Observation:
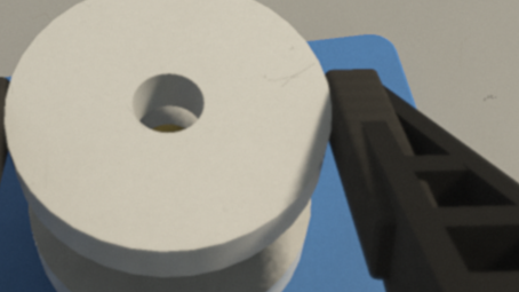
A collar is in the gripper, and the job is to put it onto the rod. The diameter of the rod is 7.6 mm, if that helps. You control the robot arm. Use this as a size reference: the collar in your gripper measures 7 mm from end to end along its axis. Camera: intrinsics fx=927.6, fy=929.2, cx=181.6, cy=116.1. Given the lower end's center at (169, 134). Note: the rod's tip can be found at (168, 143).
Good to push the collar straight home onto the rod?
Yes. It's lined up and straight, so guide it straight on.
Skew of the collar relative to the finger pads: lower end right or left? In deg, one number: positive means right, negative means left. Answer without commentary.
0
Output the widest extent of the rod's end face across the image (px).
40
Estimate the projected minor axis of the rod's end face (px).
34
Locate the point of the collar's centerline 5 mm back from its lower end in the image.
(168, 112)
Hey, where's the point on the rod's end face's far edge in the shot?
(168, 126)
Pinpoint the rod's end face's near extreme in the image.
(169, 160)
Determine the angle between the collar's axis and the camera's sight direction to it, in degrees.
33
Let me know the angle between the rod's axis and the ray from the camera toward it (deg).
32
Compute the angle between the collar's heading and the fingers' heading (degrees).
64
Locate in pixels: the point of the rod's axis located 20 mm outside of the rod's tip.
(166, 48)
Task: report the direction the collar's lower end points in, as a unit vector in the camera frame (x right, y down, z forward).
[0.00, 0.56, 0.83]
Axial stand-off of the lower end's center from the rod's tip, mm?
2 mm
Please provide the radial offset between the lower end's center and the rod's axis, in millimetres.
0
